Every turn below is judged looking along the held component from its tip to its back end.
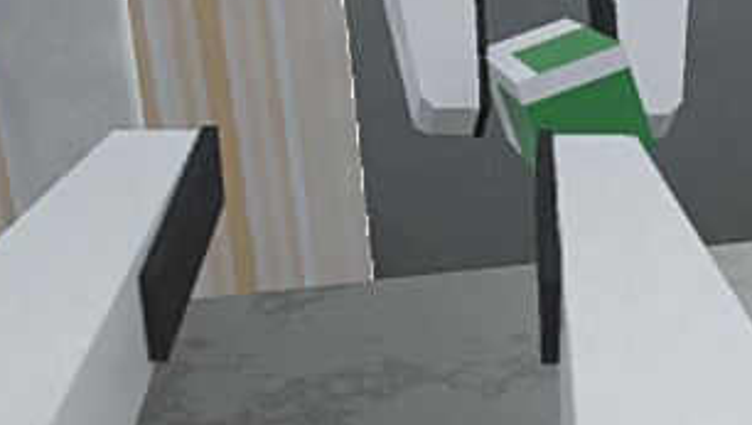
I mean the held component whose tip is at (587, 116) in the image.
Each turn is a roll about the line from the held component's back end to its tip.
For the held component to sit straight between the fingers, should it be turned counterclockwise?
no
